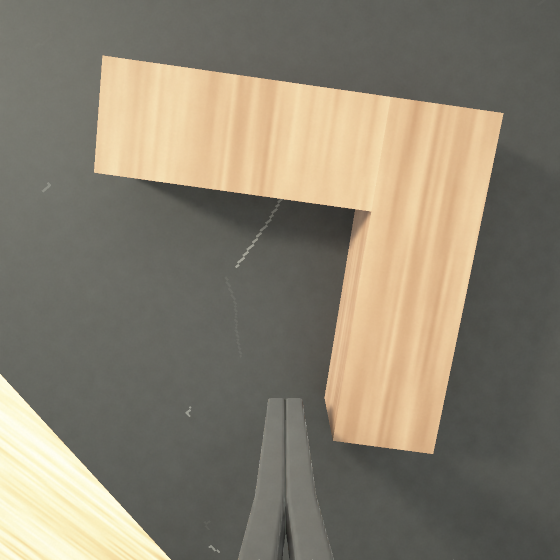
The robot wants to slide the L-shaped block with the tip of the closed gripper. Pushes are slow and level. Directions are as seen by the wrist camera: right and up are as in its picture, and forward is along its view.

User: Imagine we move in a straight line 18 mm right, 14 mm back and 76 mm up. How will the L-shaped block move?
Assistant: It slides along with almost no turn.
